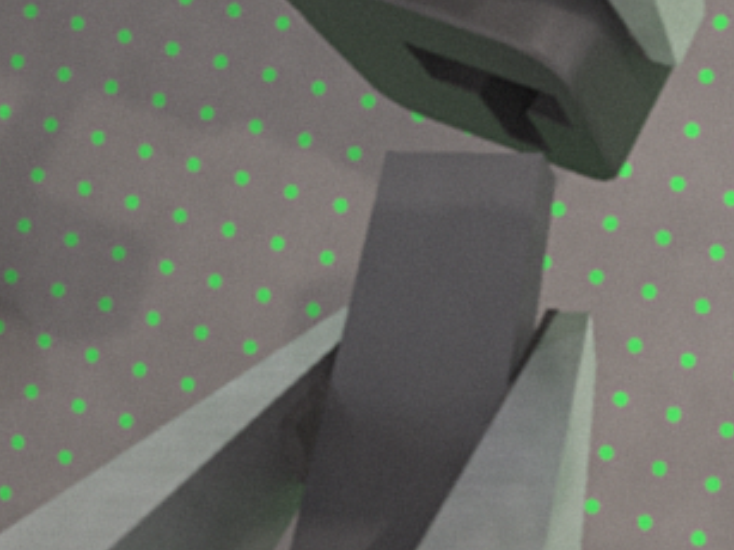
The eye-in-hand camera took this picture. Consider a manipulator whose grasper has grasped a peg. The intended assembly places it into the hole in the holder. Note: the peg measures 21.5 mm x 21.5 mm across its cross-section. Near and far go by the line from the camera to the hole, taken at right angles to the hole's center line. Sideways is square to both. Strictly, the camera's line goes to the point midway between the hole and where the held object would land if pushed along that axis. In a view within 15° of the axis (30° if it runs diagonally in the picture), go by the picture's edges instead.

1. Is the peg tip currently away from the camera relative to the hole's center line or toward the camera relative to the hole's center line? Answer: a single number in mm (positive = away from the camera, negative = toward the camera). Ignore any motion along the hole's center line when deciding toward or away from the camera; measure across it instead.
5

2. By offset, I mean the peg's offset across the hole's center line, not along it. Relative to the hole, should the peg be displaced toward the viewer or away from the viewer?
Toward the viewer

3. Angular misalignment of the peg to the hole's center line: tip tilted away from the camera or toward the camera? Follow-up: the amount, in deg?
away, 11 degrees

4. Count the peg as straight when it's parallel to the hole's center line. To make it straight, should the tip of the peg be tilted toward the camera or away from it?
The tip should be tilted 11° toward the camera.
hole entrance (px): [506, 110]
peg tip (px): [490, 184]
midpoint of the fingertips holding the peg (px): [475, 331]
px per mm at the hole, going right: 7.2
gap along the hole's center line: 10 mm
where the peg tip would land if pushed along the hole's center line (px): [521, 130]
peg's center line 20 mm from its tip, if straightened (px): [421, 304]
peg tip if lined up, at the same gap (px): [473, 166]
